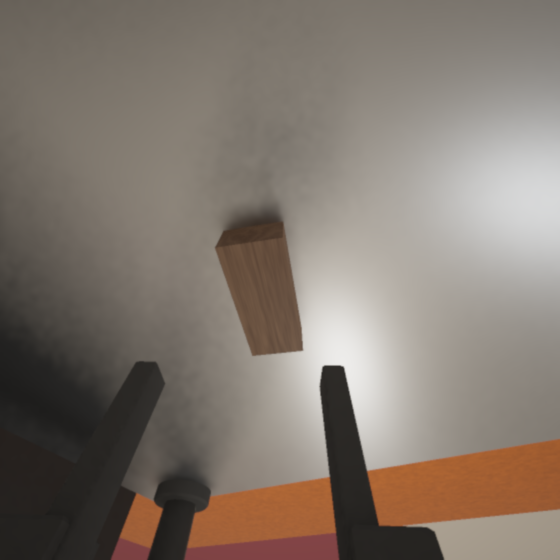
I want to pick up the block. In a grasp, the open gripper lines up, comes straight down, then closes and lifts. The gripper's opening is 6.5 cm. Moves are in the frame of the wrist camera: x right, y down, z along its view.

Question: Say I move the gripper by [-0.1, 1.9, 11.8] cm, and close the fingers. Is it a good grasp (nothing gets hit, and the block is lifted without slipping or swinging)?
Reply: No.
